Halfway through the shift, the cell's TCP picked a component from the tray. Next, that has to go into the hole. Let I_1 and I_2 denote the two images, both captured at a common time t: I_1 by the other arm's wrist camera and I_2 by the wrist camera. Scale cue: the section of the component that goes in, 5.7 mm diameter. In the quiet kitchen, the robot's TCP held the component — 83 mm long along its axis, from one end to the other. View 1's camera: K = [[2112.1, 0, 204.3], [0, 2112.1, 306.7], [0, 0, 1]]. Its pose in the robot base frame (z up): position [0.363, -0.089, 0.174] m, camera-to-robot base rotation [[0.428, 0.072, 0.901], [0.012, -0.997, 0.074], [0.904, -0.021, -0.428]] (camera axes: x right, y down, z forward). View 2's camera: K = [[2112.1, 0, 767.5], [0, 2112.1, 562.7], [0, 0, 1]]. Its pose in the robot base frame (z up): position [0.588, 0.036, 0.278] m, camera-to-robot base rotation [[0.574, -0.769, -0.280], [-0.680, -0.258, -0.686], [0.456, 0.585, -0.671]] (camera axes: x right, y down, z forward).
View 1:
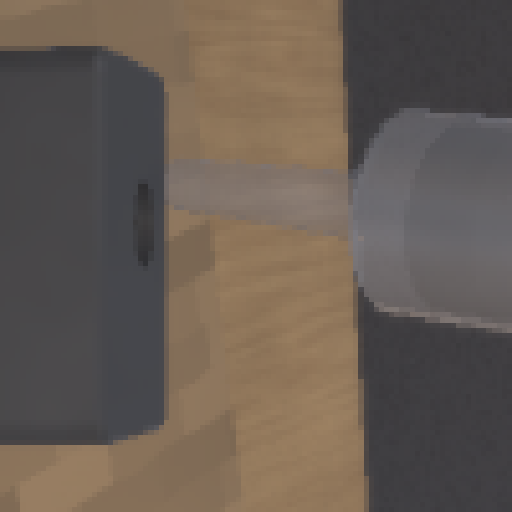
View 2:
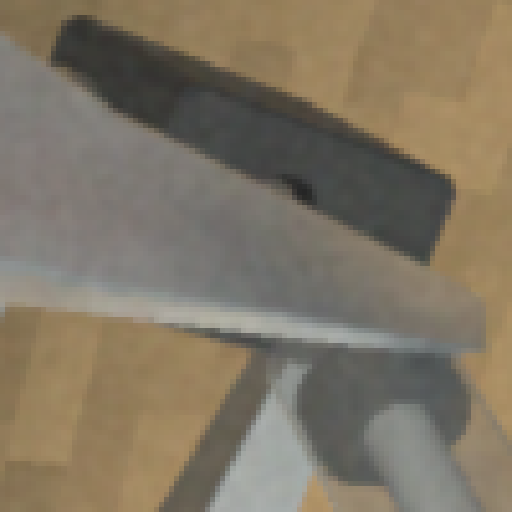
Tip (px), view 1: (177, 183)
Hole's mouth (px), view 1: (144, 224)
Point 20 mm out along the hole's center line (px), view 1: (371, 222)
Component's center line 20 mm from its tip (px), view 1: (373, 208)
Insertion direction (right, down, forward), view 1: [-0.98, 0.00, 0.20]
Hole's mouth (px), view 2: (283, 212)
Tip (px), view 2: (267, 196)
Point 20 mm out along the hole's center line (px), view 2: (371, 267)
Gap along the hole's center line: 3 mm
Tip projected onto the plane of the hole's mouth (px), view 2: (256, 189)
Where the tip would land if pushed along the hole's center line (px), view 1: (147, 183)
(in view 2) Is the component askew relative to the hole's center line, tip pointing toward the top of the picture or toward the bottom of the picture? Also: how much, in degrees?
24° up
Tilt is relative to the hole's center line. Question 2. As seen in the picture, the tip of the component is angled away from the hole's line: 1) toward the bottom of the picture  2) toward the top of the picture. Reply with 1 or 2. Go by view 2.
2
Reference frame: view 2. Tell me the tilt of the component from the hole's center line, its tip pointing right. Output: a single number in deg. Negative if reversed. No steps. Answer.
4
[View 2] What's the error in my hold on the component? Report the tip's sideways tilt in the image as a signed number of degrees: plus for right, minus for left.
4°
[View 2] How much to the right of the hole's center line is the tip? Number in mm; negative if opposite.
-3
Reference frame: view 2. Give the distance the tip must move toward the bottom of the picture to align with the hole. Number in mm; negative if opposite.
3
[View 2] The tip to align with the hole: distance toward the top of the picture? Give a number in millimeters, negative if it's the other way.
-3
